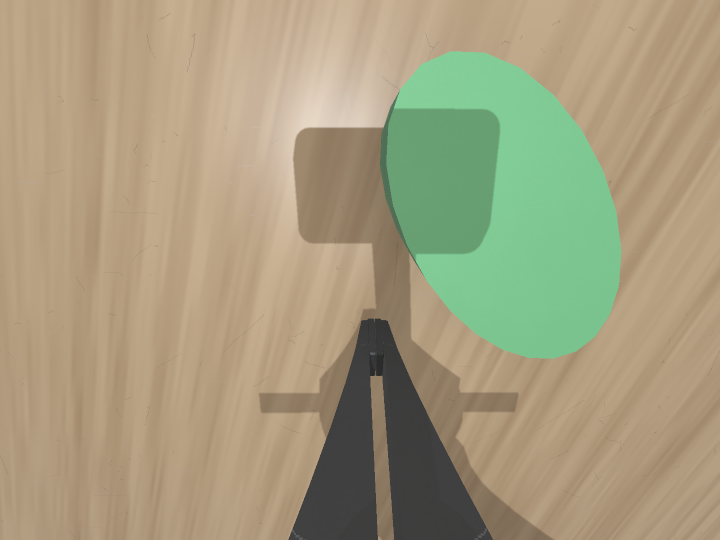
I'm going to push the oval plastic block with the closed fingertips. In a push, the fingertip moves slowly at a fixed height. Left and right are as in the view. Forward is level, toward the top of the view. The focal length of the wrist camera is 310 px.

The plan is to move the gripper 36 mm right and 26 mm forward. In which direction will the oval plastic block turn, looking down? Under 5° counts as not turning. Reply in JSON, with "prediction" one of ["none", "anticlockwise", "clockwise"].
{"prediction": "anticlockwise"}

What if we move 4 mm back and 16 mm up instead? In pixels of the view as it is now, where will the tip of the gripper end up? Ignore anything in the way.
(376, 362)
